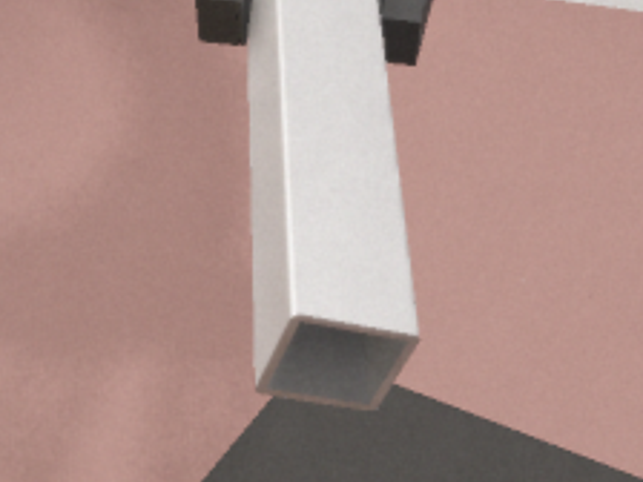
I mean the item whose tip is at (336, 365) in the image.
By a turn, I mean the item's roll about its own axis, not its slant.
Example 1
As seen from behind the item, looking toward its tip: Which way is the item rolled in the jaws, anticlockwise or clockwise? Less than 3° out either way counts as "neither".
Anticlockwise

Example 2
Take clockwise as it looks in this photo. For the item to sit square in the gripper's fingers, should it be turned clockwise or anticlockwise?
Anticlockwise

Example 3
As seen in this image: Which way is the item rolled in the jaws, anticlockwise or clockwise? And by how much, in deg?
Clockwise, 18°

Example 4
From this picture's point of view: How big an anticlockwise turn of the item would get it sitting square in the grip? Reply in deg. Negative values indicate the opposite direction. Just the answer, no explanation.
18
